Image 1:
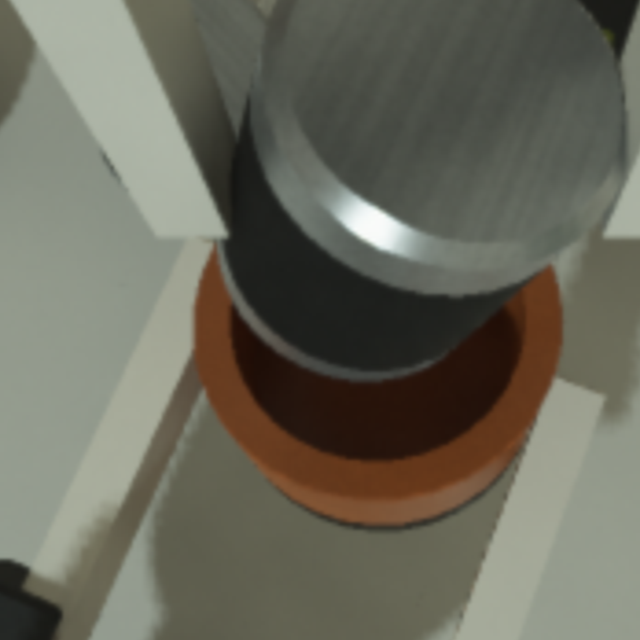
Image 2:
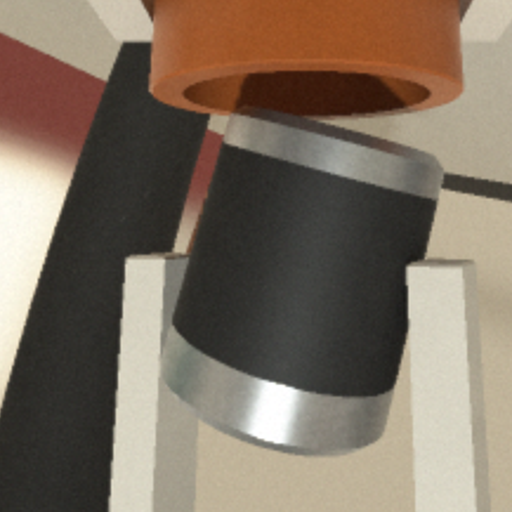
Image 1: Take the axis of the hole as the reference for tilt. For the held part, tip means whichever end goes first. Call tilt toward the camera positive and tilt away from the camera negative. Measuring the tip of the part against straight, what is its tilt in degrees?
-2.7°
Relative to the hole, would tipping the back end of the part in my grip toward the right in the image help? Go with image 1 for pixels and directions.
No
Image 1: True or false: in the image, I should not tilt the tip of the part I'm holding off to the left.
True
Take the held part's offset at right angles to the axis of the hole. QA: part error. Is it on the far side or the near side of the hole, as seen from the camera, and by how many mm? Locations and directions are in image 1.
Far side, 8.4 mm
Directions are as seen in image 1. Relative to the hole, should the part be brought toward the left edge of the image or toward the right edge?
It should be brought toward the right edge.
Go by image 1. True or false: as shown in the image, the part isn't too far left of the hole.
False
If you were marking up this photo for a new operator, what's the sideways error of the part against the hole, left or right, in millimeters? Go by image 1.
Left, 1.8 mm
